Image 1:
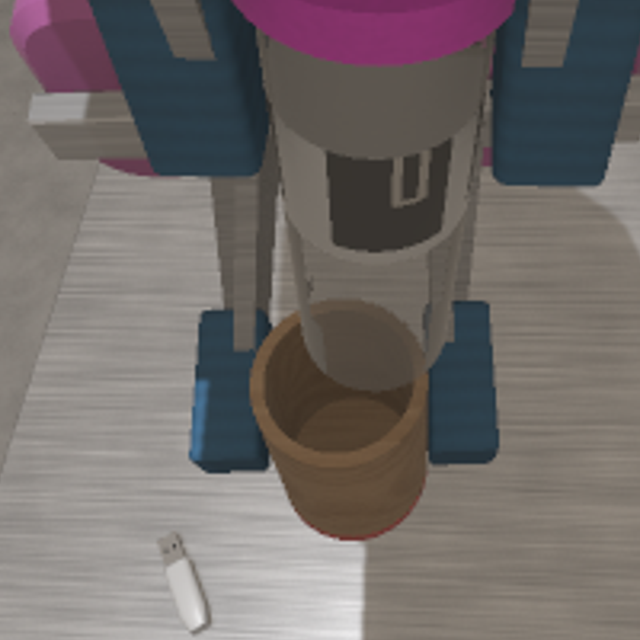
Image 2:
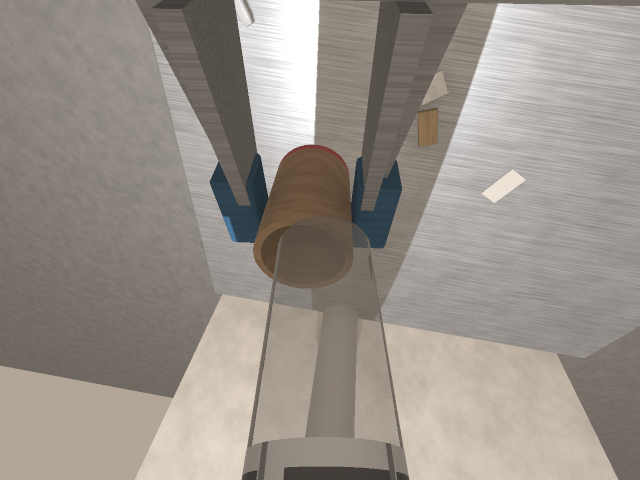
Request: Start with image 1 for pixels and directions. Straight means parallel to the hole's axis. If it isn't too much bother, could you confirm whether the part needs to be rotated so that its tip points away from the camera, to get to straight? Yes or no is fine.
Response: No

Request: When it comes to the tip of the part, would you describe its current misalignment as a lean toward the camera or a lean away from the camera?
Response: Away

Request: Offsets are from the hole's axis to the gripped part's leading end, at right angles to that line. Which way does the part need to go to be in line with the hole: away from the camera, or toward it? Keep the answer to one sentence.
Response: It needs to go toward the camera.

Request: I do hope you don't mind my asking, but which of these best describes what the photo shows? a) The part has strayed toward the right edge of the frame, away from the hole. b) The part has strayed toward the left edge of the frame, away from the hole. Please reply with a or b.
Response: a

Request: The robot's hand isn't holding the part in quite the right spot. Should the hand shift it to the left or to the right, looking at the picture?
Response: It should shift it to the left.

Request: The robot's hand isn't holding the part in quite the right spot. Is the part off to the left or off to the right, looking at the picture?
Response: It's off to the right.

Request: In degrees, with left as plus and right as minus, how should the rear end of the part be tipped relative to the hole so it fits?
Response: +2°
